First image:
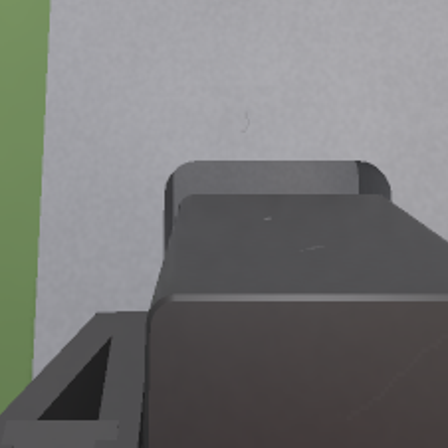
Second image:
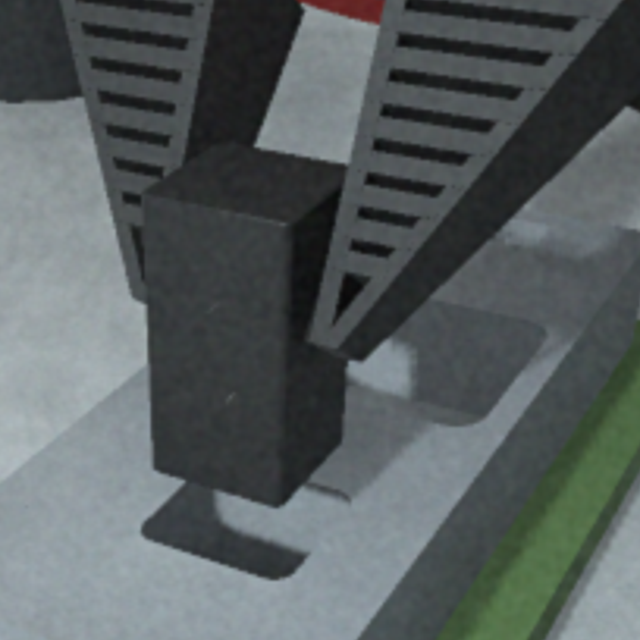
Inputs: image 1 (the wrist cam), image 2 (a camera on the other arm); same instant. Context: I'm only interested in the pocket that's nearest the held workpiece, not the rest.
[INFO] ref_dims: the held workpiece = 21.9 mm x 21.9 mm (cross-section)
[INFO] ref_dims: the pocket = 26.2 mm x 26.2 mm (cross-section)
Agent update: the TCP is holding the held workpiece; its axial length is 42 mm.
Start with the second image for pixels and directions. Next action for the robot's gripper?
It's lined up and straight, so guide it straight in.
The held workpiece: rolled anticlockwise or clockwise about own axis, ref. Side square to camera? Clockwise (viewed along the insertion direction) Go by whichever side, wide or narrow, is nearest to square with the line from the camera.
clockwise
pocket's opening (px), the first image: (279, 284)
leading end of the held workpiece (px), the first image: (287, 311)
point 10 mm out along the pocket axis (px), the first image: (286, 307)
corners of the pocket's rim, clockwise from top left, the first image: (164, 160), (389, 160), (402, 416), (161, 416)
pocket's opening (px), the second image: (247, 515)
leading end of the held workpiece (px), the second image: (248, 454)
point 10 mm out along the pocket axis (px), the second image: (247, 460)
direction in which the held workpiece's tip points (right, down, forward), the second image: [0.02, 0.78, 0.62]
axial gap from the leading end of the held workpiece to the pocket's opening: 11 mm
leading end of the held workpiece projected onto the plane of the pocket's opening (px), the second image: (247, 514)
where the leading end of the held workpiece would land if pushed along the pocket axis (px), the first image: (278, 285)
